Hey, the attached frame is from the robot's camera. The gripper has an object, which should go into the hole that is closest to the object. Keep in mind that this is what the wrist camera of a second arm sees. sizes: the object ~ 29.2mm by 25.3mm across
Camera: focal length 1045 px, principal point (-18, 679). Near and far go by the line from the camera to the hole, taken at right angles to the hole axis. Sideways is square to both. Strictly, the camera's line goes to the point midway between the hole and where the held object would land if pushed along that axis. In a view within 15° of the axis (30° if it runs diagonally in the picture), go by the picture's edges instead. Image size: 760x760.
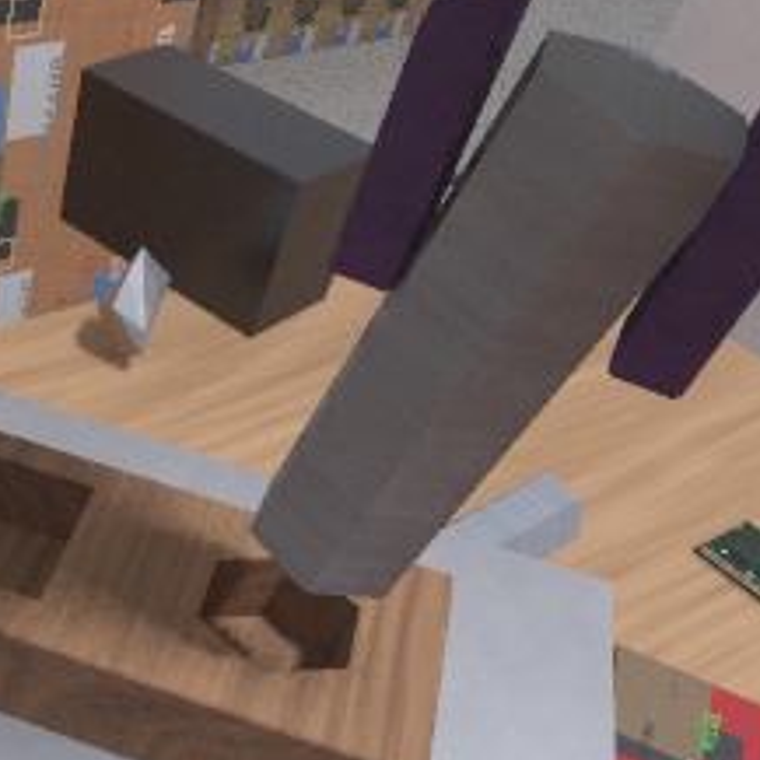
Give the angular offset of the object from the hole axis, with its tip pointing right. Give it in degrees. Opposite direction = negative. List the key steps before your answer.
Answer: Tip at (324, 539)
50 mm back along its center line: (501, 293)
If it were straight, that would be at (451, 275)
The difference has a component of 53.7 px right
At about 7.61 px/mm, that's 53.7 / 7.61 = 7.1 mm
Its rear end leans asin(7.1 / 50) = 8° that way, so its tip points left
Final answer: -8

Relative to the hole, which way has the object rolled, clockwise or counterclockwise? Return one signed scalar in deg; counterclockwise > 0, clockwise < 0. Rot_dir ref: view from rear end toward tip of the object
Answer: -4

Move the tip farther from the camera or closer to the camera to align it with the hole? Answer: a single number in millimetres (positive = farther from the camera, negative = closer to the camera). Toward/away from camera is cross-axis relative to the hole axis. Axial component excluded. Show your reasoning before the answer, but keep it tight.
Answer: Tip at (324, 539), hole at (280, 612)
Gap along the axis ≈ 22.9 mm
Pushed straight in, it lands at (283, 626)
Its miss has a component of 11.8 px closer to the camera
Scale that way ≈ 3.61 px/mm
Offset = 11.8 / 3.61 = 3.3 mm
Final answer: 3.3

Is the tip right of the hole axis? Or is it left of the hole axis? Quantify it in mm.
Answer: 1.7 mm right

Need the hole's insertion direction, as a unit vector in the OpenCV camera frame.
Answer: [-0.09, 0.62, 0.78]

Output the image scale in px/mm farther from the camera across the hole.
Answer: 3.6

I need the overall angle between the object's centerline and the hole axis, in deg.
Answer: 8
